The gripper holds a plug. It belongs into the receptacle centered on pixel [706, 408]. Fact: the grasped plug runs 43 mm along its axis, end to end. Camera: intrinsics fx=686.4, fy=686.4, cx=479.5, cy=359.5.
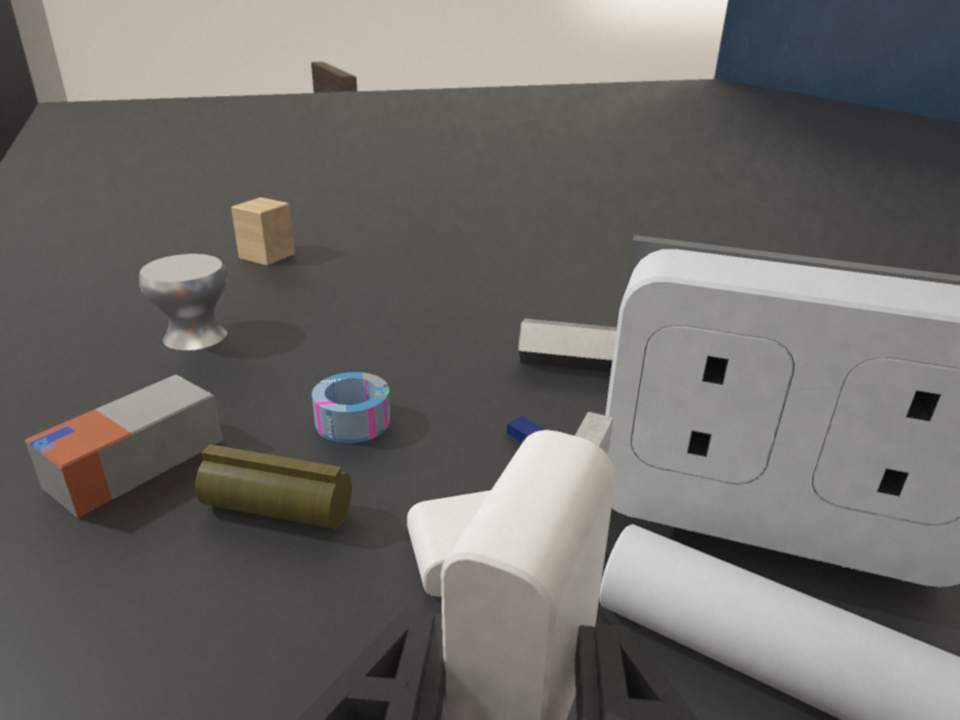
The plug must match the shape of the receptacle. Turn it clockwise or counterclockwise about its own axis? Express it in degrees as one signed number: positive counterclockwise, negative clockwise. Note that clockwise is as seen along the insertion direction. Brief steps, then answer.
Across its tip, its midline runs from (581, 479) to (605, 486)
Matched to the receptacle, that would run from (581, 479) to (605, 486)
So it's rolled about 0°
Answer: 0

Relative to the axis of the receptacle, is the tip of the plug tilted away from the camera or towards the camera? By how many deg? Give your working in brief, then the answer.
Tip at (593, 482)
30 mm back along its center line: (529, 616)
If it were straight, that would be at (552, 619)
The difference has a component of 4.2 px away from the camera
At about 5.27 px/mm, that's 4.2 / 5.27 = 0.8 mm
Its back end leans asin(0.8 / 30) = 2° that way, so its tip points towards the camera
Answer: Towards, 2°

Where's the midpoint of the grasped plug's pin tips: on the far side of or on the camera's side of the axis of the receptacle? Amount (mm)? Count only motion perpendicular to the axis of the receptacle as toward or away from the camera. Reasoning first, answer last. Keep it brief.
Tip at (593, 482), receptacle at (706, 408)
Gap along the axis ≈ 64.3 mm
Pushed straight in, it lands at (640, 325)
Its miss has a component of 70.2 px towards the camera
Scale that way ≈ 3.55 px/mm
Offset = 70.2 / 3.55 = 19.8 mm
Answer: Camera's side, 19.8 mm

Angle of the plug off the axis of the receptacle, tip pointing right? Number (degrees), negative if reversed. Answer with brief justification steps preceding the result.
Tip at (593, 482)
30 mm back along its center line: (529, 616)
If it were straight, that would be at (552, 619)
The difference has a component of 23.1 px left
At about 7.62 px/mm, that's 23.1 / 7.62 = 3.0 mm
Its back end leans asin(3.0 / 30) = 6° that way, so its tip points right
Answer: 6

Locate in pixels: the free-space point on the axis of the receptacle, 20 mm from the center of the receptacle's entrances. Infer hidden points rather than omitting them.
(703, 452)

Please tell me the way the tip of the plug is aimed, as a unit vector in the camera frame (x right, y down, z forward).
[0.41, -0.45, 0.79]

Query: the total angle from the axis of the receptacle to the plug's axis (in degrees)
6°
